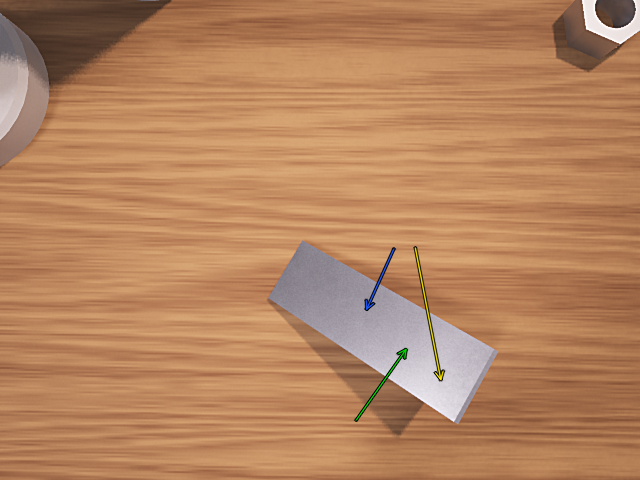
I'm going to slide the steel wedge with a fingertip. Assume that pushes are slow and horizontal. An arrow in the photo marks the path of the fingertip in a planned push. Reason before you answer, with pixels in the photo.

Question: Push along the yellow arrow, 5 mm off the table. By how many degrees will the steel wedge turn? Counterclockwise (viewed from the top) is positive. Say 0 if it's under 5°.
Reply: Center of mass: (394, 334)
Path: (415, 247) to (440, 379)
Looking along the push, its line passes 20 mm left of the center of mass.
Pushing on the left turns it clockwise.
Answer: -35
